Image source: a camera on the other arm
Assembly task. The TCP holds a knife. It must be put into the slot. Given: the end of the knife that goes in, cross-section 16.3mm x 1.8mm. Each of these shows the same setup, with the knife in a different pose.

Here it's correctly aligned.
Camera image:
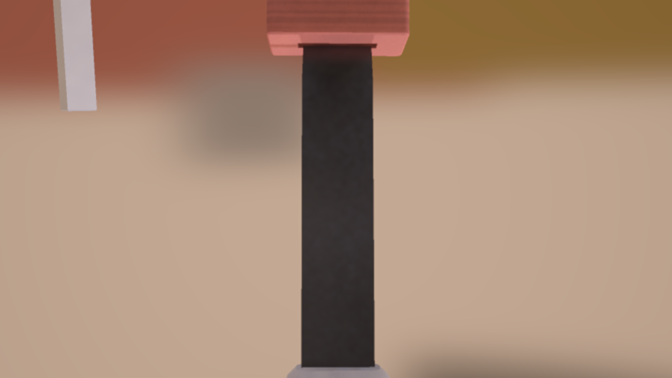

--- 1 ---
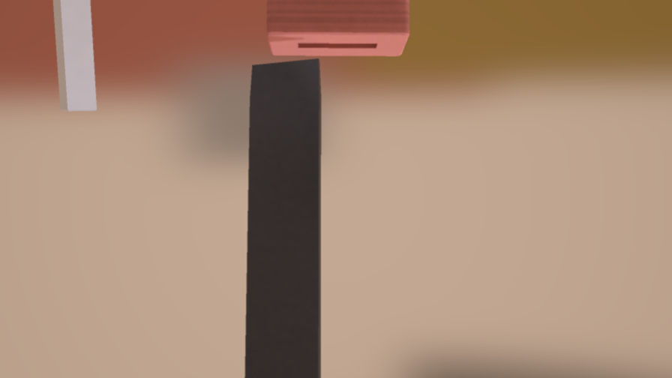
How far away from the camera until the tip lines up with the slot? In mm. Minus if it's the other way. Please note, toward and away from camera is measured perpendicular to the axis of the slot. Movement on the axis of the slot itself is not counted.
2.9
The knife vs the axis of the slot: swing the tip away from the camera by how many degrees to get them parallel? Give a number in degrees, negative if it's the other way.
-4
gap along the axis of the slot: 4.8 mm

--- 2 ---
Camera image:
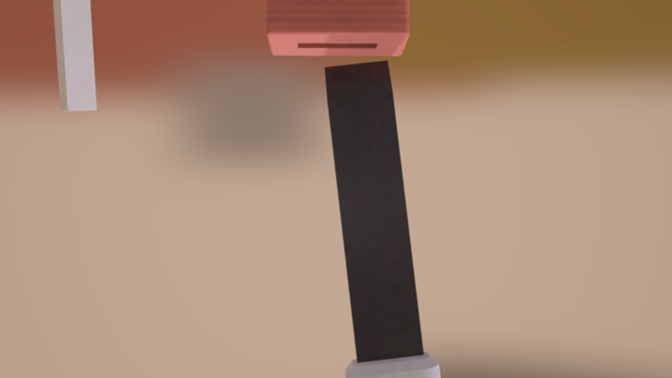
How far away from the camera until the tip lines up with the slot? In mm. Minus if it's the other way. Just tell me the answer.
-11.7
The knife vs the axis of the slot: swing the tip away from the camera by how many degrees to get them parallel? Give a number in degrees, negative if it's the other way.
2
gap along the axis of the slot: 1.1 mm

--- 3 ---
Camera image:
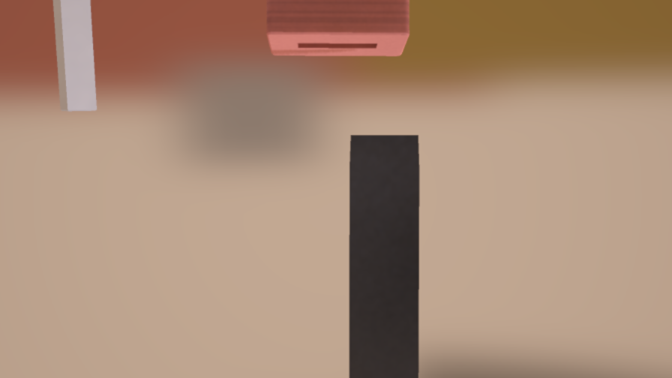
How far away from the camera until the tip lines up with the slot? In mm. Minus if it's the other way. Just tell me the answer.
-3.8
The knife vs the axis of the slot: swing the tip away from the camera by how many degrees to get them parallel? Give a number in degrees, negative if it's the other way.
6
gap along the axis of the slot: 20.2 mm

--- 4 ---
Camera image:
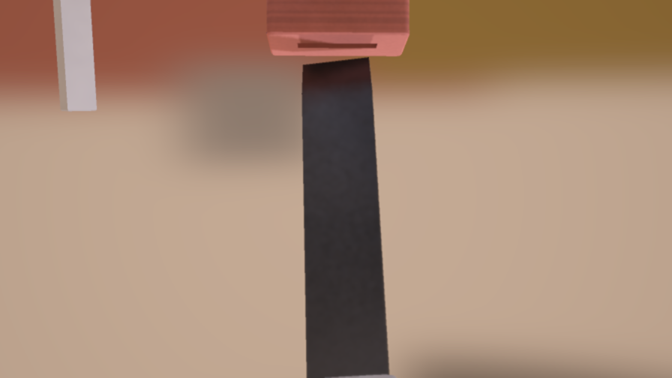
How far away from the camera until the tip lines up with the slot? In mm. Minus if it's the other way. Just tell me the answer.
-3.2
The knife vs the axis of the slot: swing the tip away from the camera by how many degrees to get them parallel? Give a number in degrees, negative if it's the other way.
-17
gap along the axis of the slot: 2.9 mm

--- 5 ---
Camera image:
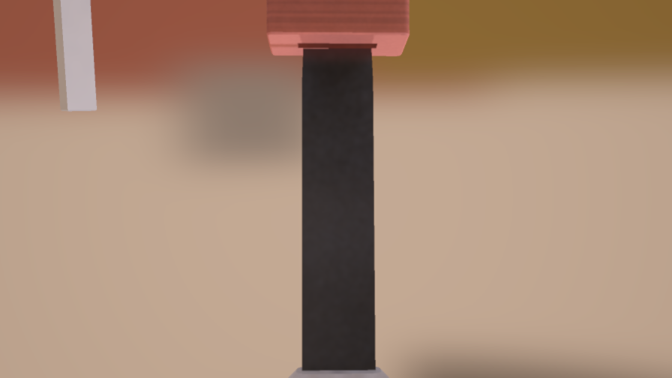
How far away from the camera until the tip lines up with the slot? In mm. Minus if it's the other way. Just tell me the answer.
0.2
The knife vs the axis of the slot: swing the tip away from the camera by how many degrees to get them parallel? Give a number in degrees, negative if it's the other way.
0
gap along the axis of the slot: 0.8 mm

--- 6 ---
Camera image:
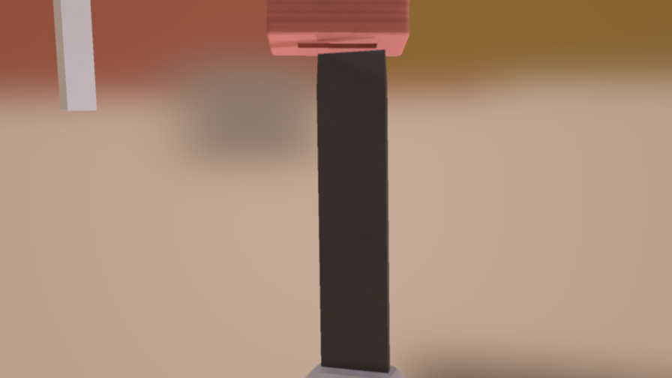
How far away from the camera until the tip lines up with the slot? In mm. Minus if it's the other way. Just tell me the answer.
3.8
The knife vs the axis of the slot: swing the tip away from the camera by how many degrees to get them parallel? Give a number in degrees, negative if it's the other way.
9
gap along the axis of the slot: 2.6 mm
